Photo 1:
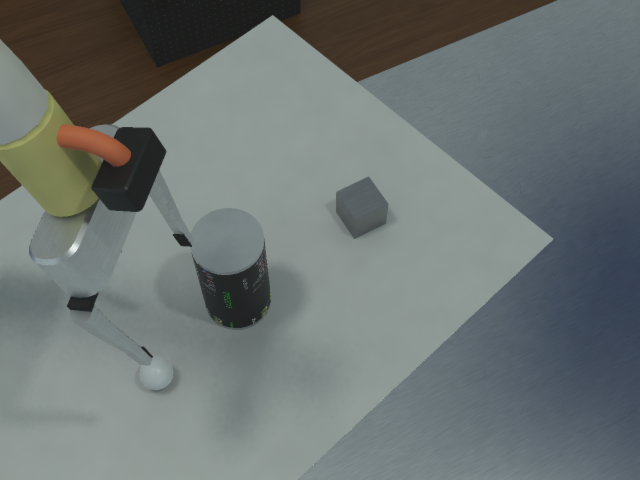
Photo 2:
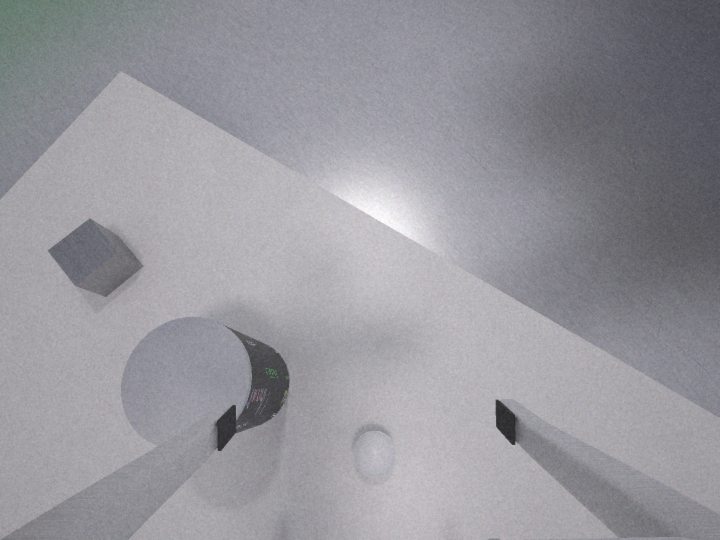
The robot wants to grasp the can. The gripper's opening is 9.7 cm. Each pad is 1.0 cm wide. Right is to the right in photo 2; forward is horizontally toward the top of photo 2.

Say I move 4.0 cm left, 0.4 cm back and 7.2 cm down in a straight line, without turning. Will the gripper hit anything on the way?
Yes.
